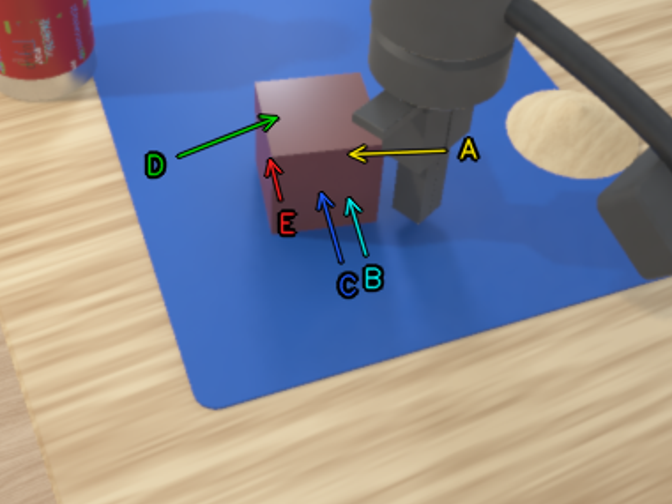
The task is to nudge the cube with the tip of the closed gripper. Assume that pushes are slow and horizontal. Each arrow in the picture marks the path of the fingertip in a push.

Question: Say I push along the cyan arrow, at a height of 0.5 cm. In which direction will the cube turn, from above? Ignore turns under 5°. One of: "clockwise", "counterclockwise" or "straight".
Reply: counterclockwise
